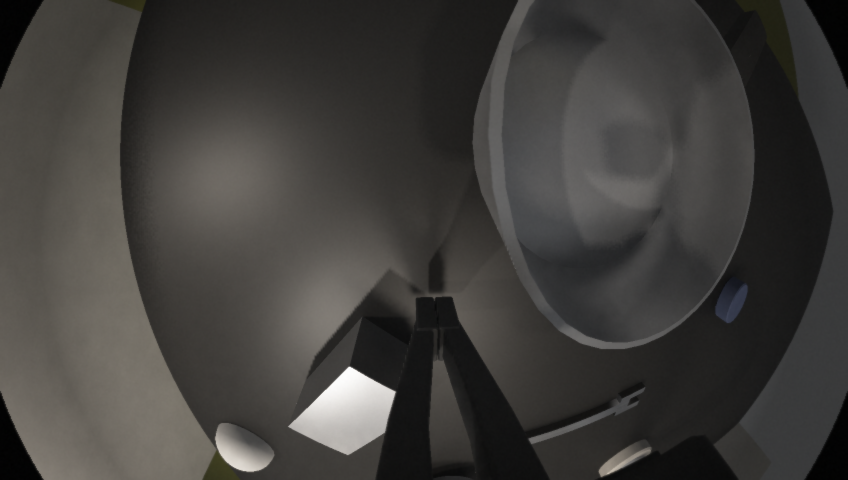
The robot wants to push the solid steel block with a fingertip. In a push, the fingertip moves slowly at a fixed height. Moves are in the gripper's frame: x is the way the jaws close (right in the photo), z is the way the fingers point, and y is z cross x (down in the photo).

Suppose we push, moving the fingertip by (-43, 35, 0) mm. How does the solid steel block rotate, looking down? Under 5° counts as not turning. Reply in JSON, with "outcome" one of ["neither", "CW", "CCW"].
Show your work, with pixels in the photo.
The push goes from (433, 312) to (355, 365).
In the photo, it goes mostly left.
The center of mass is at (353, 393). Projected to the push's height, it's at (354, 387).
The push's line passes above the center of mass.
Pushing left, above the center of mass, turns it counterclockwise.
Answer: {"outcome": "CCW"}

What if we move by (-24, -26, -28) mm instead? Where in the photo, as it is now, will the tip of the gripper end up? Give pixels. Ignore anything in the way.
(373, 294)

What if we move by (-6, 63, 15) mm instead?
(420, 380)

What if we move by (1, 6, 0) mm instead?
(434, 322)

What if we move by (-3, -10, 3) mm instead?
(426, 292)

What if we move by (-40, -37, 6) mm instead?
(346, 237)

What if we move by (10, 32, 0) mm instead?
(450, 359)
